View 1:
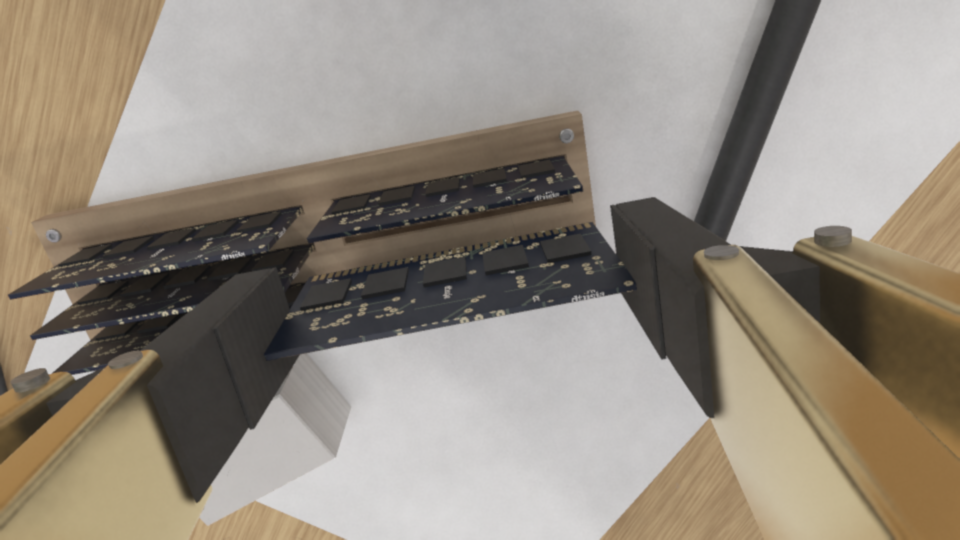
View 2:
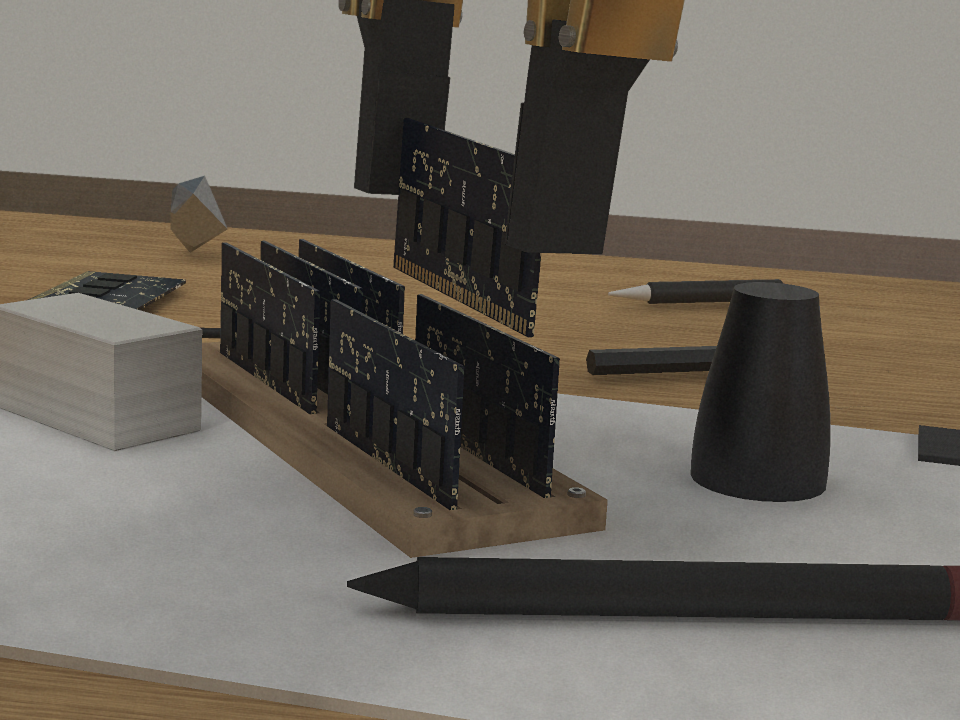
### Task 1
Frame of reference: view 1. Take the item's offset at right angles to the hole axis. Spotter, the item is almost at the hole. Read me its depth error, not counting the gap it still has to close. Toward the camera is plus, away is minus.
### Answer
+4.9 mm

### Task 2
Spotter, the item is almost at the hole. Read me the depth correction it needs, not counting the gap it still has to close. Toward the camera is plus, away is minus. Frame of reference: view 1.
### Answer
-4.9 mm

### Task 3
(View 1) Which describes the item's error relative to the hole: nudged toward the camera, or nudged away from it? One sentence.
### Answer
It's nudged toward the camera.

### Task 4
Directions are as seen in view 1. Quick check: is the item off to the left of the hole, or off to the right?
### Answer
It's off to the left.

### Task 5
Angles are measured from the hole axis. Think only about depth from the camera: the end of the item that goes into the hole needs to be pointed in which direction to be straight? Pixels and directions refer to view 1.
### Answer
Toward the camera

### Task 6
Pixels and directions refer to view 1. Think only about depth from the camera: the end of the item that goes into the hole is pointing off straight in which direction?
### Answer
Away from the camera
